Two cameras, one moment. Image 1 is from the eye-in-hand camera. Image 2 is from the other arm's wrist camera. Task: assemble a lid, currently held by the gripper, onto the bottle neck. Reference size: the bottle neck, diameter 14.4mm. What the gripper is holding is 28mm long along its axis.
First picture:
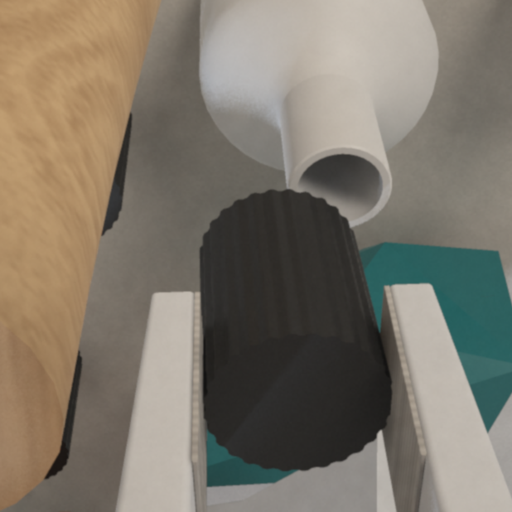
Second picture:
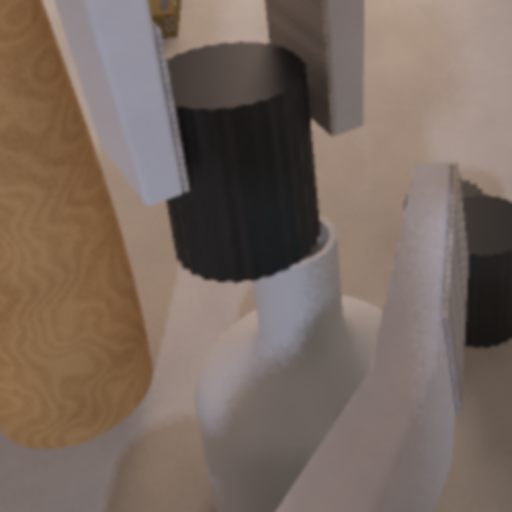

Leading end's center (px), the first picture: (278, 255)
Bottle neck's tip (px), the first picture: (339, 189)
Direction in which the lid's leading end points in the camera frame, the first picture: [-0.03, -0.55, 0.84]
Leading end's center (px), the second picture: (249, 237)
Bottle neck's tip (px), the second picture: (292, 238)
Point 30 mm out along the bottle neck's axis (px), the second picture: (275, 81)
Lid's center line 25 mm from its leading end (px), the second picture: (229, 90)
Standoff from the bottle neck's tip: 7.9 mm
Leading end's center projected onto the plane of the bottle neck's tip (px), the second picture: (254, 277)
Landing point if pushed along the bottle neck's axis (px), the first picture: (274, 218)
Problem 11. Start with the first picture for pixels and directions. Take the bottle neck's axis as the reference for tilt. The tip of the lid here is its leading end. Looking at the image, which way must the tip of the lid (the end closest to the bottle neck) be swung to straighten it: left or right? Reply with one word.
right
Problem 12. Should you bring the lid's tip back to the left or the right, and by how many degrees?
The right, 1.8°
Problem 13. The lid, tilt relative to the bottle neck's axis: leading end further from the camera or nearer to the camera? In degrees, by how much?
Further, 3.1 deg
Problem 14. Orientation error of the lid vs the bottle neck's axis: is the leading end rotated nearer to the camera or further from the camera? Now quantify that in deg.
Further, 3.1 deg
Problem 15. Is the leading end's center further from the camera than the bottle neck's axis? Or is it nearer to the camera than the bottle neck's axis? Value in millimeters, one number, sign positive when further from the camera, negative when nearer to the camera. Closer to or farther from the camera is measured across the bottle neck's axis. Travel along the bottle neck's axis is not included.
+3.6
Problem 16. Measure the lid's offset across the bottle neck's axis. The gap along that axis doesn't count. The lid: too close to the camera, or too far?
Too far
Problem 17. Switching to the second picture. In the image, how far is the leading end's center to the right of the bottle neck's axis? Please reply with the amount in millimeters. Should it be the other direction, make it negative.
-6.5
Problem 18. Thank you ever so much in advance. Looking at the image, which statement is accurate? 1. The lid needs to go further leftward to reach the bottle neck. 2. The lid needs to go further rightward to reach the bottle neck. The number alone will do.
2
